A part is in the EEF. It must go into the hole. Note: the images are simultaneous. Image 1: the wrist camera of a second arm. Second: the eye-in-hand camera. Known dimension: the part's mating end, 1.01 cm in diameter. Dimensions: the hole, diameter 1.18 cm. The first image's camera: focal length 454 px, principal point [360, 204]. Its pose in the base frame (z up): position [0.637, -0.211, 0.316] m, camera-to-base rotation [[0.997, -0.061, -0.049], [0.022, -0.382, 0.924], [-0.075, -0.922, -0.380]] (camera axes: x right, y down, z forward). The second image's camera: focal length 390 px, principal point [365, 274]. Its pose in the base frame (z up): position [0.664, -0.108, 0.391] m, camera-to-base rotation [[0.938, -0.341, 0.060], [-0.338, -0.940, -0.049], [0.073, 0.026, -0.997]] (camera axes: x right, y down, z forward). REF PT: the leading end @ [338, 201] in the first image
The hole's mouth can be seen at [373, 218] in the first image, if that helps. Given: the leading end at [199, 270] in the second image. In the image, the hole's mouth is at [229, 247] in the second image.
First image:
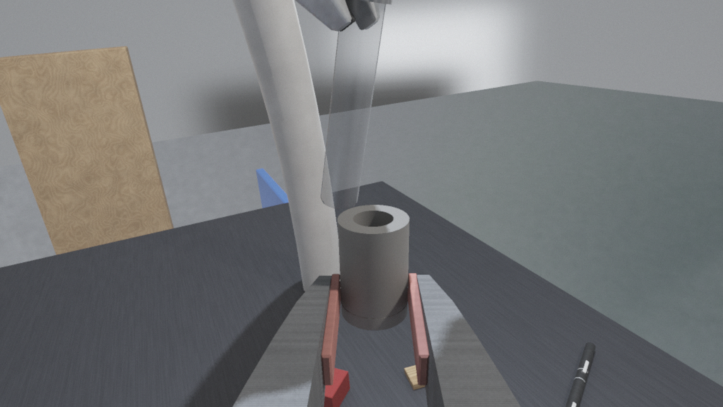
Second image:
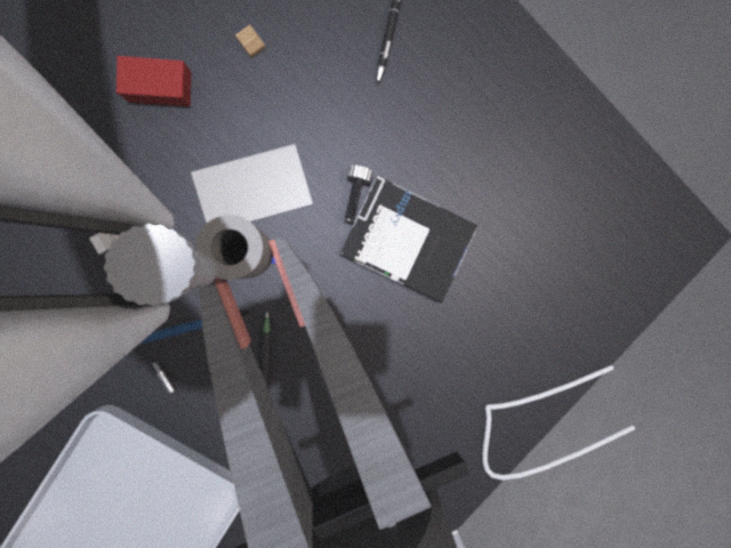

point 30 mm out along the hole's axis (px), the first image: [372, 114]
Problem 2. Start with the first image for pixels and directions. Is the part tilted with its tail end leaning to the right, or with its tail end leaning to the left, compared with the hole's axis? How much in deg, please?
9° right
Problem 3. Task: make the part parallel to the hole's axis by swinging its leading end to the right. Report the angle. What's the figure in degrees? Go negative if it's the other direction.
+9
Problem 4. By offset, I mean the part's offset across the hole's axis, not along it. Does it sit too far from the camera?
No.
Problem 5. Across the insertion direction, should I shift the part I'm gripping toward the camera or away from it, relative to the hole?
I should shift it away from the camera.
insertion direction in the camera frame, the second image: [-0.12, 0.00, 0.99]
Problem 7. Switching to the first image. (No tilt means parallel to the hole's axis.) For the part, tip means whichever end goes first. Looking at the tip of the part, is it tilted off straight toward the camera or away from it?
Away
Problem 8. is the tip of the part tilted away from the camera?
yes
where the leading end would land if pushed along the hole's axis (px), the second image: [205, 271]
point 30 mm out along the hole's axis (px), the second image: [201, 238]
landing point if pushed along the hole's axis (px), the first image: [339, 225]
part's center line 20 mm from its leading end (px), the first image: [347, 131]
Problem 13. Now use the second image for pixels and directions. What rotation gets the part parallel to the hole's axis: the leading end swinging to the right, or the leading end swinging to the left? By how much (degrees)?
9° right
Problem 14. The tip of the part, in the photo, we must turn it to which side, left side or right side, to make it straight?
right
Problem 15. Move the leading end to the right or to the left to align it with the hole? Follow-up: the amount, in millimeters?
7.3 mm right
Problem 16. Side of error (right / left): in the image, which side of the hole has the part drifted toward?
Left
